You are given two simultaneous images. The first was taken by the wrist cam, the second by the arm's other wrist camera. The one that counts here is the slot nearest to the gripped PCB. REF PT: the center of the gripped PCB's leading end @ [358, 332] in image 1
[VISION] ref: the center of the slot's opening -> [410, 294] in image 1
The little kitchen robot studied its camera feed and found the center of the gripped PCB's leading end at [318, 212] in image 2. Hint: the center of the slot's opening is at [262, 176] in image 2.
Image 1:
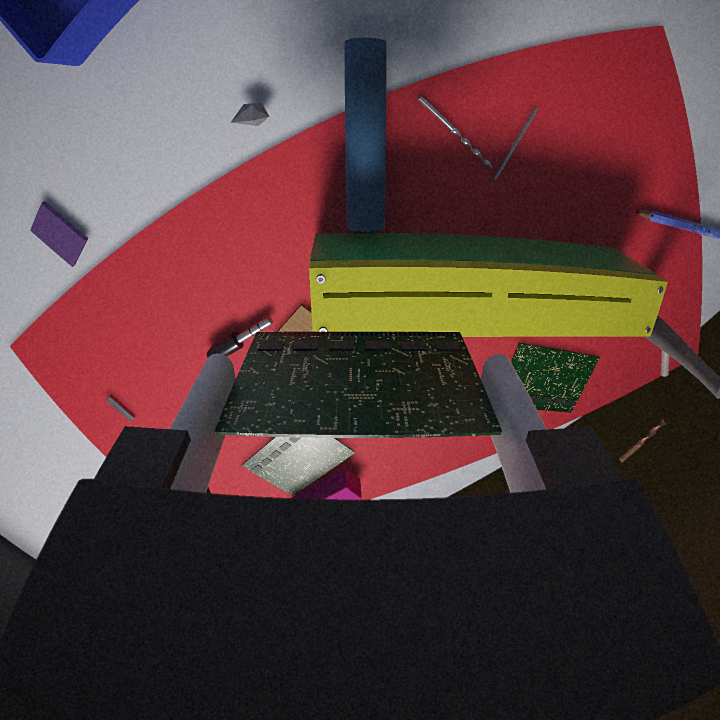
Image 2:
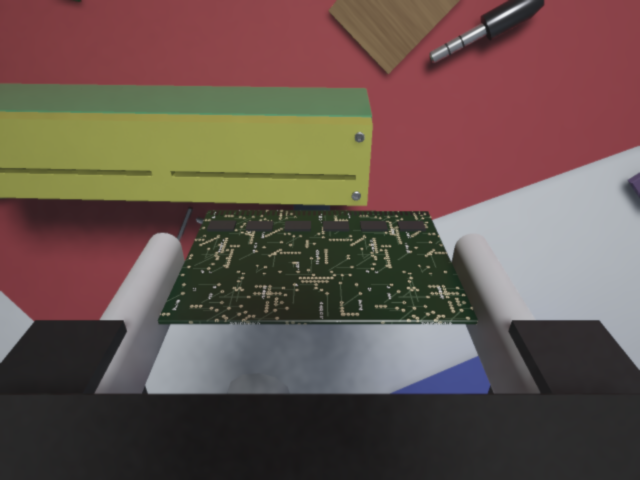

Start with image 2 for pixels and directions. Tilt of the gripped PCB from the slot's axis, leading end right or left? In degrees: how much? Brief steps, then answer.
Leading end at [318, 212]
50 mm back along its center line: [318, 293]
If it were straight, that would be at [310, 293]
The difference has a component of 7.4 px right
At about 3.34 px/mm, that's 7.4 / 3.34 = 2.2 mm
Its rear end leans asin(2.2 / 50) = 3° that way, so its leading end points left
=> left, 3°
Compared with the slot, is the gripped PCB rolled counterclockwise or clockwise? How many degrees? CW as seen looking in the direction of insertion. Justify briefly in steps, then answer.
Across its leading end, its midline runs from [213, 212] to [422, 212]
Matched to the slot, that would run from [213, 212] to [422, 212]
So it's rolled about 0°
=> 0°
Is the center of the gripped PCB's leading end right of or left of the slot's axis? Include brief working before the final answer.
Leading end at [318, 212], slot at [262, 176]
Gap along the axis ≈ 37.1 mm
Pushed straight in, it lands at [321, 174]
Its miss has a component of 57.3 px right
Scale that way ≈ 2.12 px/mm
Offset = 57.3 / 2.12 = 27.0 mm
=> right
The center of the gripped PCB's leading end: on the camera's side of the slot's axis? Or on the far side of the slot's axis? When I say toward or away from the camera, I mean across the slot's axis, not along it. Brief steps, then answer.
Image 2: leading end at [318, 212], slot at [262, 176]
Image 1: leading end at [358, 332], slot at [410, 294]
Let g be the gap along the axis, d the offset away from image 2's camera, and s the offset to the right in image 2
s ≈ 27.0 mm
In image 2 it looks 5.0 mm out along the axis: 0.44 g + 0.89 d - 0.14 s = 5.0
In image 1 it looks 6.6 mm out along the axis: 0.42 g - 0.71 d - 0.56 s = 6.6
Solving: g = 37.3 mm, d = -8.6 mm
=> camera's side
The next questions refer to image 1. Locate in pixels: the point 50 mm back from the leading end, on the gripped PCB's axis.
[358, 409]
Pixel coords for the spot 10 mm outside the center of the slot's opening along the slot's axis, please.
[414, 302]
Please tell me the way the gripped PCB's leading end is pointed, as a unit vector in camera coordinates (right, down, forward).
[0.00, -0.54, 0.84]
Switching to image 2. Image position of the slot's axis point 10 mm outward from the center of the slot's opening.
[259, 185]
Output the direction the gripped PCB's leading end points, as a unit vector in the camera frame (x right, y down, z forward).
[0.00, -0.54, 0.84]
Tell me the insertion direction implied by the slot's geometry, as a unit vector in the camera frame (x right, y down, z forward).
[0.04, -0.54, 0.84]
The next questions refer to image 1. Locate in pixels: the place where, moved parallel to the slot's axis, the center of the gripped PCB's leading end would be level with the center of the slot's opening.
[354, 297]
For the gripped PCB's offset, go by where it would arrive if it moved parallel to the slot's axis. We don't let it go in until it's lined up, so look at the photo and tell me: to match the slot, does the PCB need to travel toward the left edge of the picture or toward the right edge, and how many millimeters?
Toward the right edge, 27.7 mm
